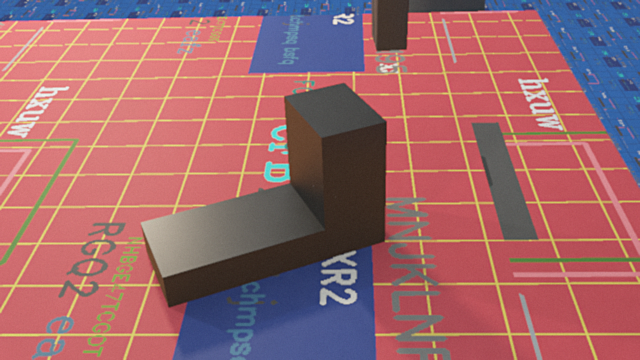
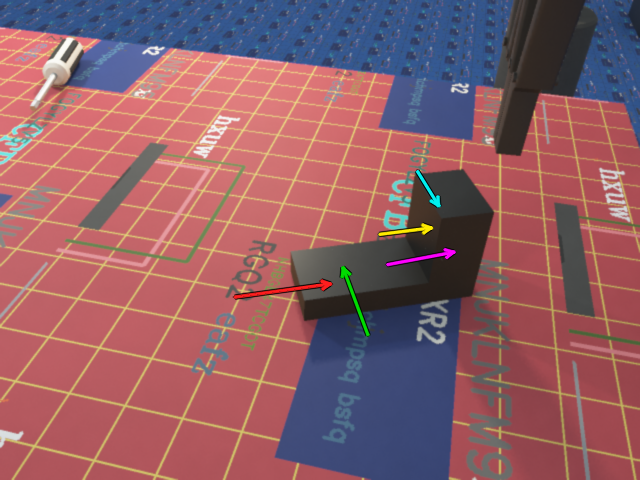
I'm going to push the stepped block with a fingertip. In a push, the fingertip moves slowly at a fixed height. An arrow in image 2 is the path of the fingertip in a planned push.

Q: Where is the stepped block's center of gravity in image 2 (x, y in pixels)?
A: (409, 252)
